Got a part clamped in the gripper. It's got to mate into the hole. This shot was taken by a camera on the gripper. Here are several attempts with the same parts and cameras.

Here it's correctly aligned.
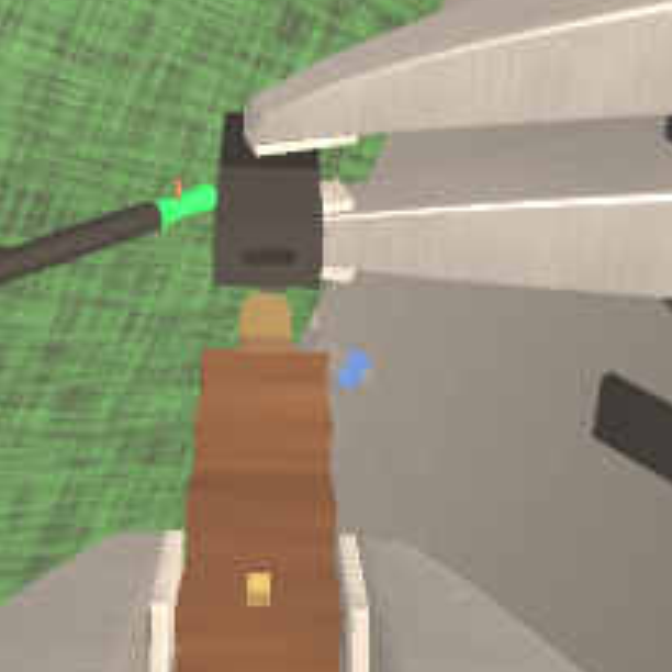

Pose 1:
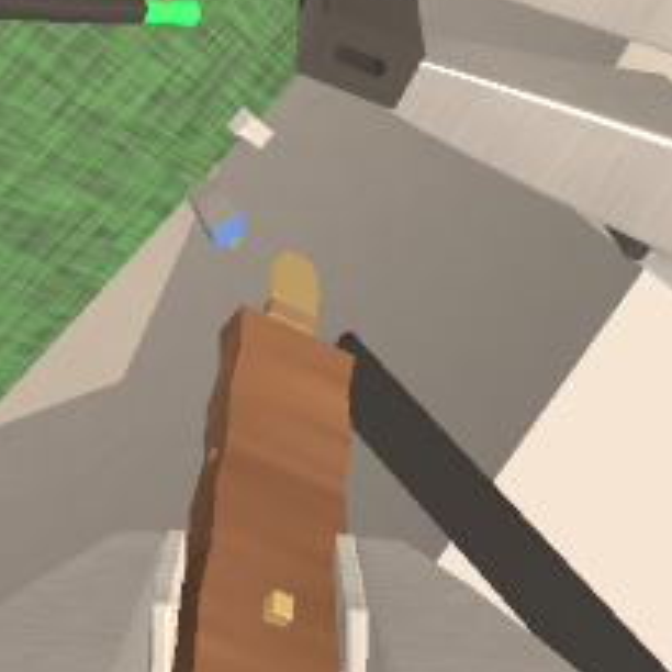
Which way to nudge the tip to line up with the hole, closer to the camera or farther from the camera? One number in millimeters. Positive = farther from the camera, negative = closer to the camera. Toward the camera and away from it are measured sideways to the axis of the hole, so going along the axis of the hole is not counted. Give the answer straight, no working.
-21.8
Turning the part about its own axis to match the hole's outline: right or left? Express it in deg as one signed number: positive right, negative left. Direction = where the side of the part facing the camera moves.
-7.0
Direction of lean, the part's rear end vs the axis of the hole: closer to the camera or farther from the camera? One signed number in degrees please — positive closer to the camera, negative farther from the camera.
-5.1
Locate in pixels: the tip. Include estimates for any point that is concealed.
(295, 257)

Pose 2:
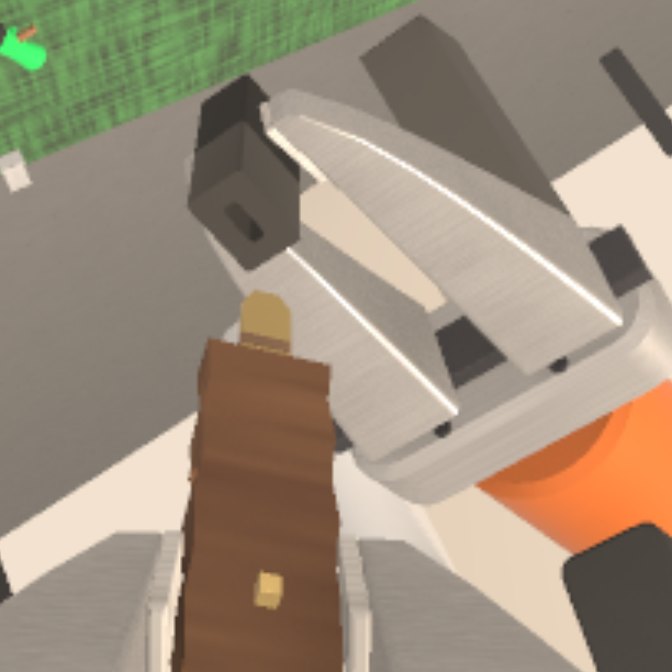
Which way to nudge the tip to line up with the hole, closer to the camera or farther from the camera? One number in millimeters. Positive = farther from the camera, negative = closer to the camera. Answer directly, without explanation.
3.1
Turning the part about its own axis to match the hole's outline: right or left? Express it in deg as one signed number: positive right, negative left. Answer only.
37.5
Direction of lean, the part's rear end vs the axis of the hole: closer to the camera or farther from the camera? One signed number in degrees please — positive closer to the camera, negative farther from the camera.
0.0
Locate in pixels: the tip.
(266, 295)

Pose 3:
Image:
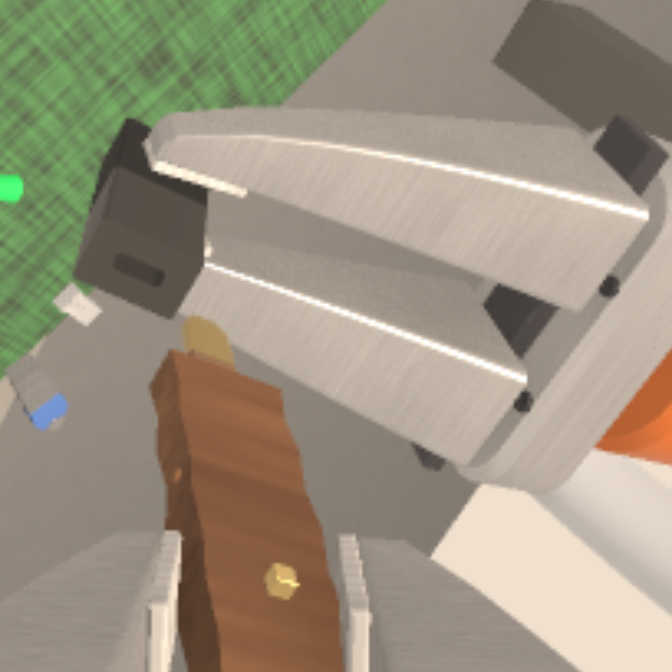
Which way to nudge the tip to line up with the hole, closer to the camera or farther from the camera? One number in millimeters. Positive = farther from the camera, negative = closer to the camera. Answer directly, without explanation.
-4.4
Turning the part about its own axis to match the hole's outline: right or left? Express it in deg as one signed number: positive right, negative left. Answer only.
-0.8
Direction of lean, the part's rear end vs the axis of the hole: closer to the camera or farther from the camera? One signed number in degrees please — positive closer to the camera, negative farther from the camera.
2.3
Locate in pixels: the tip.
(202, 321)

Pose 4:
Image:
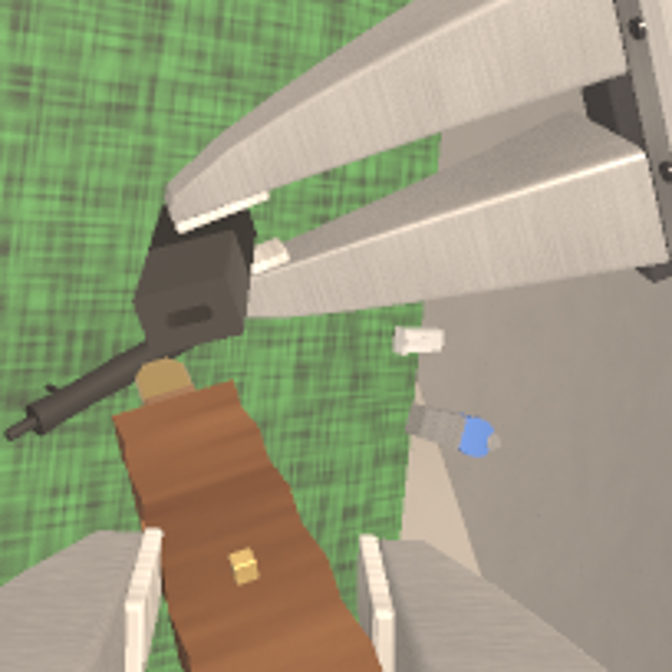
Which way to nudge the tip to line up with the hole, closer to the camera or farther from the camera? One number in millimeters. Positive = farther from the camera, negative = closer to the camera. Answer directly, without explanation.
7.2
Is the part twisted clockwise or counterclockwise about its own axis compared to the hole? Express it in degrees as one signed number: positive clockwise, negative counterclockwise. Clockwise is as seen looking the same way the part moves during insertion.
7.7
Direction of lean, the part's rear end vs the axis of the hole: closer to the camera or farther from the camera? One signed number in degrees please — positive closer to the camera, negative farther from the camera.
11.0
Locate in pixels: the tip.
(156, 364)

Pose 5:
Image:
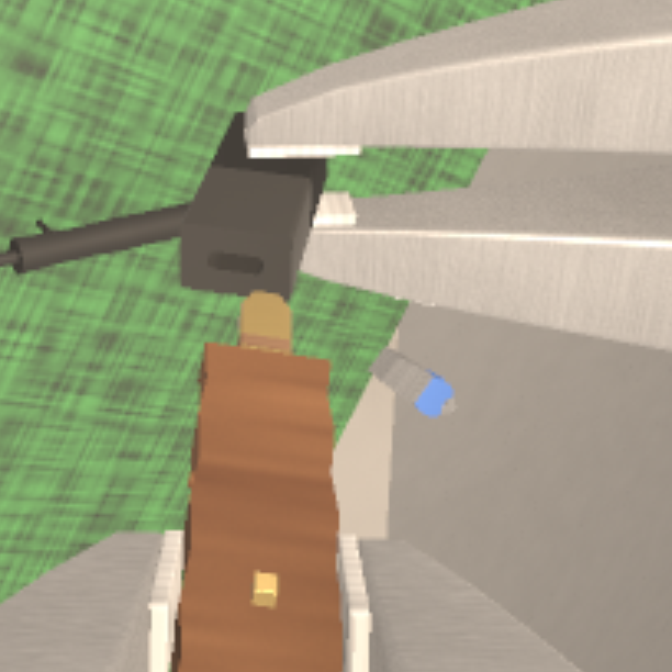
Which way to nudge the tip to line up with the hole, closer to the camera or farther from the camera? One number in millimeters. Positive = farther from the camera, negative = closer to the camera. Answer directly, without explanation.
-2.0
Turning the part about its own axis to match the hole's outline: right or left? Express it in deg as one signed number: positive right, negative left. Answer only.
-8.5
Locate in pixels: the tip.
(266, 295)

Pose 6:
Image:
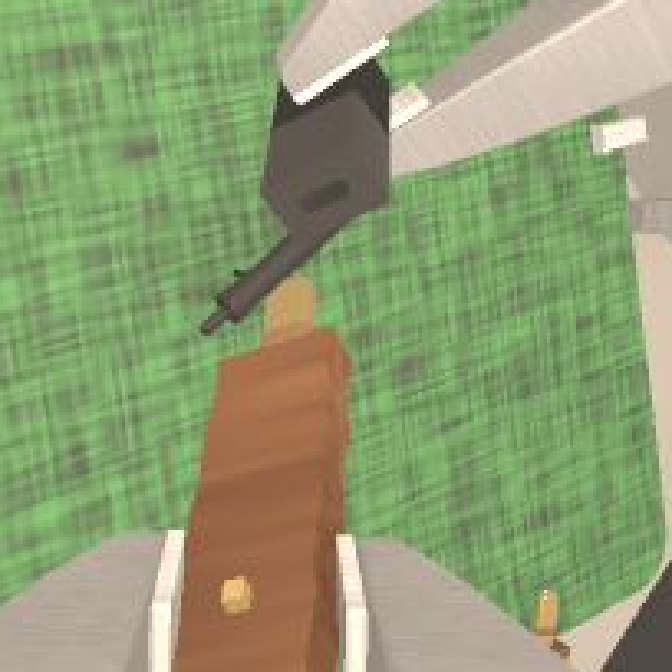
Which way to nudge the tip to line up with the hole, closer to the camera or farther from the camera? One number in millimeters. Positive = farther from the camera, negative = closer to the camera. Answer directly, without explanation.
-6.6
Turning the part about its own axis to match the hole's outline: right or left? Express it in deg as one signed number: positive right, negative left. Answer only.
-8.1
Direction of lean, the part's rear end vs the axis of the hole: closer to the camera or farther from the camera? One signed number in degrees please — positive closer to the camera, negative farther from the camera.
0.0
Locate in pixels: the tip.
(293, 281)

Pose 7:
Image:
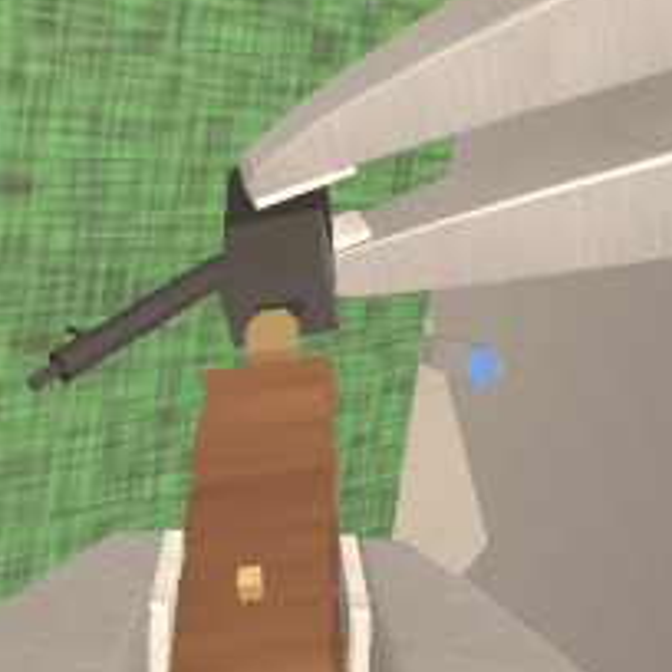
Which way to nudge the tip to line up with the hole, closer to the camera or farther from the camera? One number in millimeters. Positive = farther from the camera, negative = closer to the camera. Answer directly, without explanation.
6.0
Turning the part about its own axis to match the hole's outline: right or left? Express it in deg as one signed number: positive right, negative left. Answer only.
-2.9
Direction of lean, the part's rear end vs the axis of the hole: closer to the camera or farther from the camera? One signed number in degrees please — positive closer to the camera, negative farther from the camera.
3.8
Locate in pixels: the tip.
(273, 313)
